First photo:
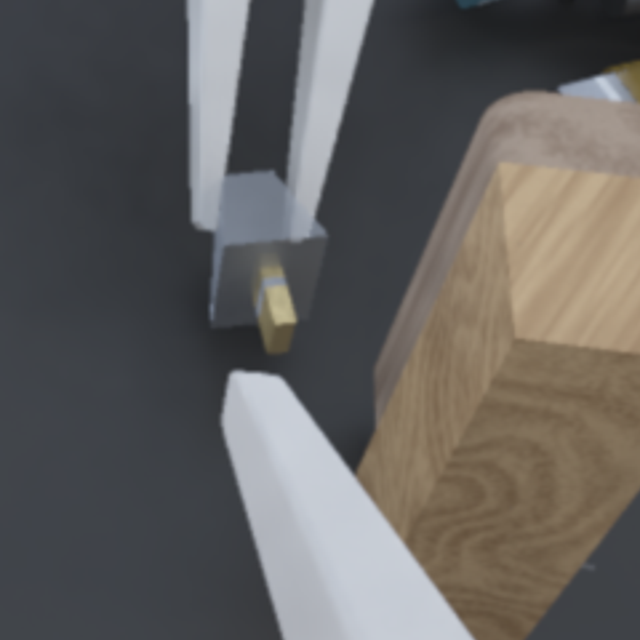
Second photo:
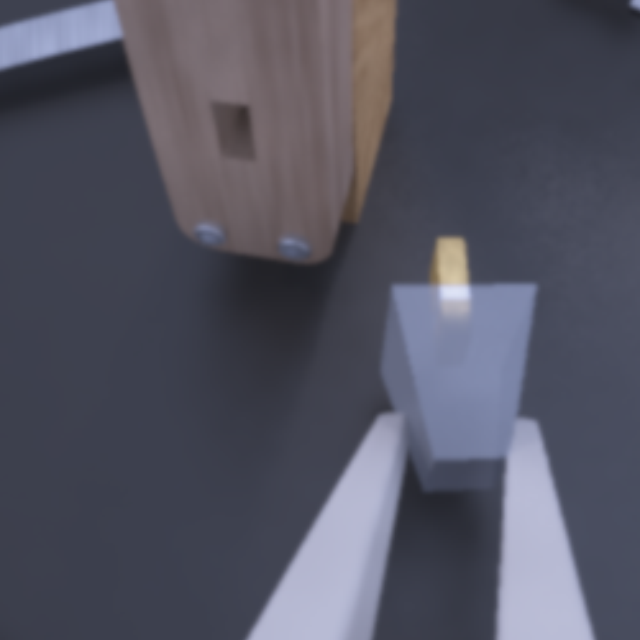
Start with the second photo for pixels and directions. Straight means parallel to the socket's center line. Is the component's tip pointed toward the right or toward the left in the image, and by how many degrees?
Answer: Toward the left, 13°

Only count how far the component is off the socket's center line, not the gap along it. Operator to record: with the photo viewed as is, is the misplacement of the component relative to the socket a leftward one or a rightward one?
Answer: Rightward

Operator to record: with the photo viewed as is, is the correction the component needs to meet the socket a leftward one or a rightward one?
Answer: Leftward

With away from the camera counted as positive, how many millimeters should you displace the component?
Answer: -14.1 mm

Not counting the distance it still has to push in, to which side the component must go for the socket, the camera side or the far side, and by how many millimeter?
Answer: To the camera side, 14.1 mm.

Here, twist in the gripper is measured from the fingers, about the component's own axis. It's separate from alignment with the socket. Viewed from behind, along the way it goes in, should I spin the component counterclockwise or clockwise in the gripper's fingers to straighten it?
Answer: counterclockwise

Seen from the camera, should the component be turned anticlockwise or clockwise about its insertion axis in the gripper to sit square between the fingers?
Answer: Anticlockwise
